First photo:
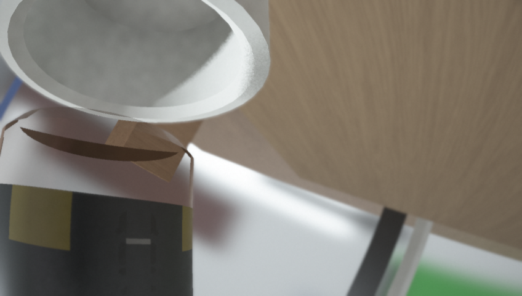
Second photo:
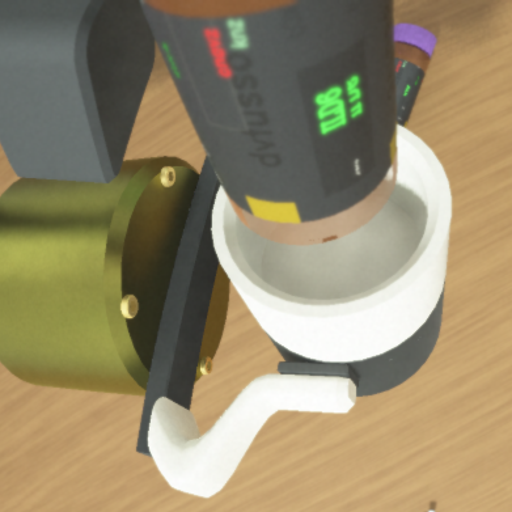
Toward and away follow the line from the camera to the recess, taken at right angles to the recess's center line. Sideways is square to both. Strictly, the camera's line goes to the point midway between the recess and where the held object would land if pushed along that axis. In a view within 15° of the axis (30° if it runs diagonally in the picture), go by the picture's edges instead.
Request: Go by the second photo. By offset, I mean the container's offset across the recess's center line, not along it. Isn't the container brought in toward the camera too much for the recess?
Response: Yes
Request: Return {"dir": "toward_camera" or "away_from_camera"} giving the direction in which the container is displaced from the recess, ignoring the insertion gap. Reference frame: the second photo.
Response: {"dir": "toward_camera"}
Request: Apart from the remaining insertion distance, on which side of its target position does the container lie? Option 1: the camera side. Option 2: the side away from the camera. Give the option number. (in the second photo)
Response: 1
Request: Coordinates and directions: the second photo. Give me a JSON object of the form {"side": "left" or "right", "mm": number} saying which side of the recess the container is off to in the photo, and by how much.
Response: {"side": "left", "mm": 2}
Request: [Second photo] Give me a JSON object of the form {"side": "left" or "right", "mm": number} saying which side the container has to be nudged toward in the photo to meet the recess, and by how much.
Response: {"side": "right", "mm": 2}
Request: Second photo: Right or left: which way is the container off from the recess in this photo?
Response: It's off to the left.
